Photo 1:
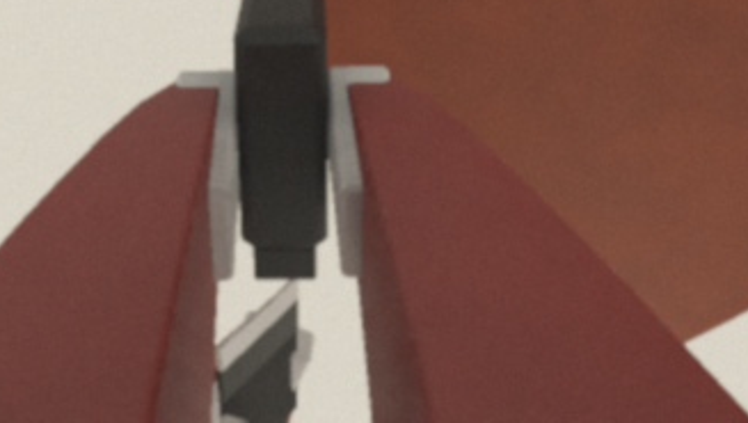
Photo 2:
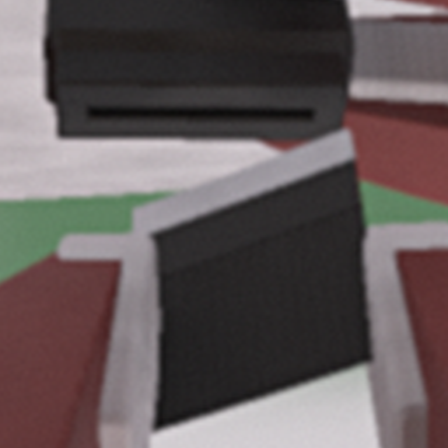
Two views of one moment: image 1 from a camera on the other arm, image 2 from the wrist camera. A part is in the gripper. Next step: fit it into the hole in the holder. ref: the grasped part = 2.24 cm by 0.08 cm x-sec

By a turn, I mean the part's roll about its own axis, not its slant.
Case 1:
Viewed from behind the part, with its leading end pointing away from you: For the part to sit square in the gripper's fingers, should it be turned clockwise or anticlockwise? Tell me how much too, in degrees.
23° clockwise
